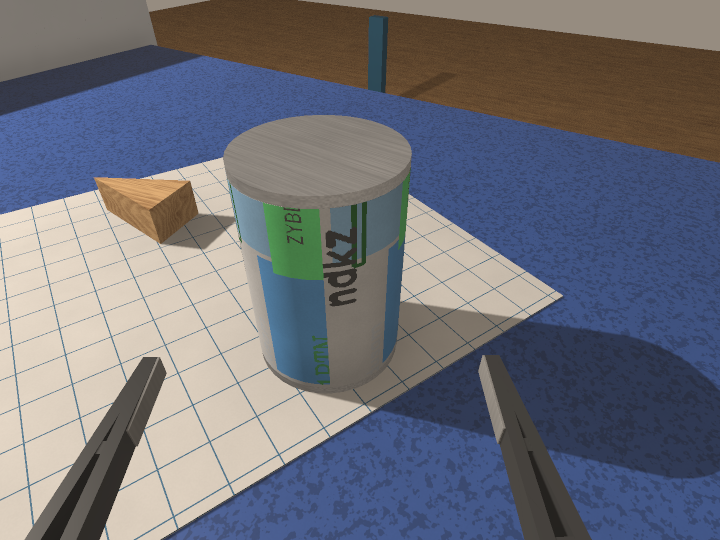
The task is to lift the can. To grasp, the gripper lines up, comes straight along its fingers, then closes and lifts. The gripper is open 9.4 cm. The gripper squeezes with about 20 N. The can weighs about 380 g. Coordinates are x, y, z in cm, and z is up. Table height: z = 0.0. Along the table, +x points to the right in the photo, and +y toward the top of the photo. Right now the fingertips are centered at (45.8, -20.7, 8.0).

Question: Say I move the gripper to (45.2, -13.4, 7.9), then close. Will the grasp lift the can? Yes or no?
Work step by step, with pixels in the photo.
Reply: Open fingertips: (209, 229) and (430, 228)
Their height above the table: 7.9 cm
Way in: clear.
The fingers overlap it by 2.7 cm from their tips.
Width at the pads: 7.0 cm
Once gripped, the pads press on it about 15° from head-on.
Weight: about 380 g
Center of mass: (324, 258)
The pads can hold that.
Answer: Yes

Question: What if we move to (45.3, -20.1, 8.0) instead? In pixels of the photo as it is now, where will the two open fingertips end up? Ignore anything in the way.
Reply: (155, 349) and (461, 347)

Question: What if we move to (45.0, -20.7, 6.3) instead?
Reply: (153, 398) and (447, 396)

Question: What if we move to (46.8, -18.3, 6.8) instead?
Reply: (224, 331) and (489, 330)

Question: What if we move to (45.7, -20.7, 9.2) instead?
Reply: (147, 337) and (483, 335)
